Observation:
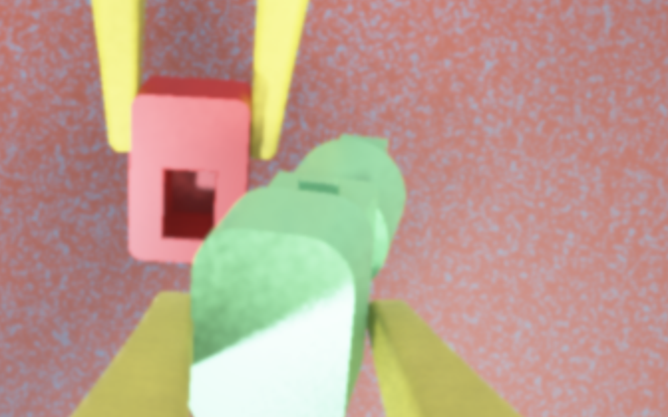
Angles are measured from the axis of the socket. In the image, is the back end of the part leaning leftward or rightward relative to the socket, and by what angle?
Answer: Leftward, 11°
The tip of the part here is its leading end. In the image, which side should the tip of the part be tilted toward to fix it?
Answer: Left
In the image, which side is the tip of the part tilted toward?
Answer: Right
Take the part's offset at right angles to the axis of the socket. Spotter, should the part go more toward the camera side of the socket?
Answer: No
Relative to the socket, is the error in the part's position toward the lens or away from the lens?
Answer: Toward the lens
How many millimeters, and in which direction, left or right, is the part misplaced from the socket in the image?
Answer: 30.9 mm, right
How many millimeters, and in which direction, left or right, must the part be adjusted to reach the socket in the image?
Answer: 30.9 mm, left
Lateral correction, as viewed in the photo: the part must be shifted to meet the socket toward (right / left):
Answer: Left
